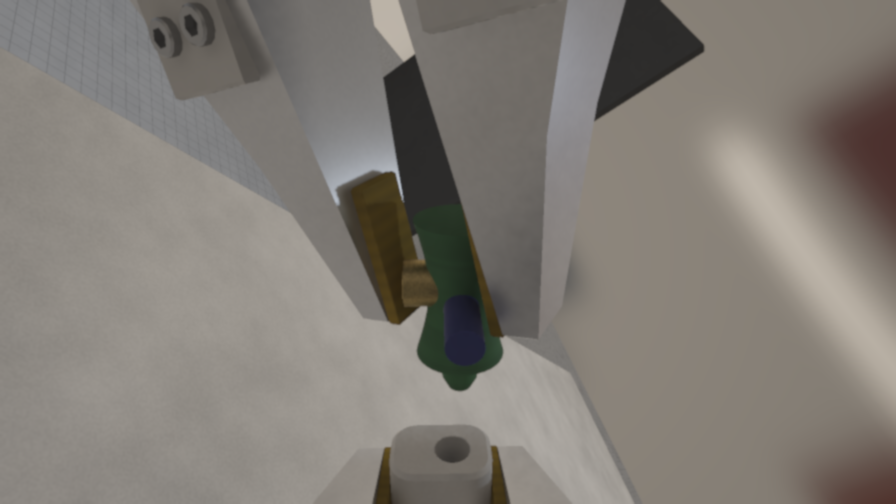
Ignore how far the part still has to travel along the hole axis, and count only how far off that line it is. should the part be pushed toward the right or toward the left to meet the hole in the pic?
toward the left
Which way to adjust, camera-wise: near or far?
Far.
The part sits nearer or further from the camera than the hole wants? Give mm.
Nearer, 3 mm.
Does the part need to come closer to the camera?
No.
